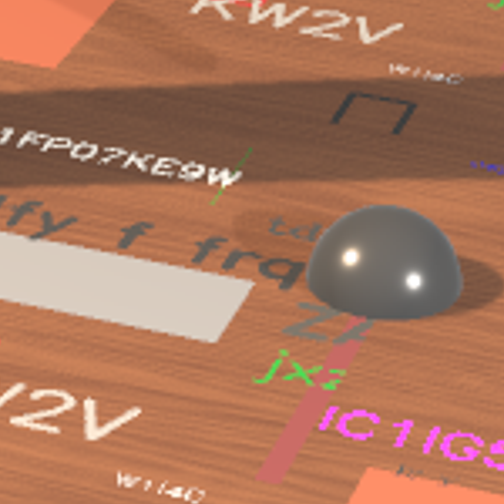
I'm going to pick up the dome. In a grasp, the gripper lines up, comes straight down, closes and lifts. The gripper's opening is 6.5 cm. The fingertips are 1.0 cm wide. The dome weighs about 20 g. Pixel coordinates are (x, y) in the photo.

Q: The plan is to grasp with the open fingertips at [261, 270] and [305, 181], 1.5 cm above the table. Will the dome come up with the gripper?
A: No.
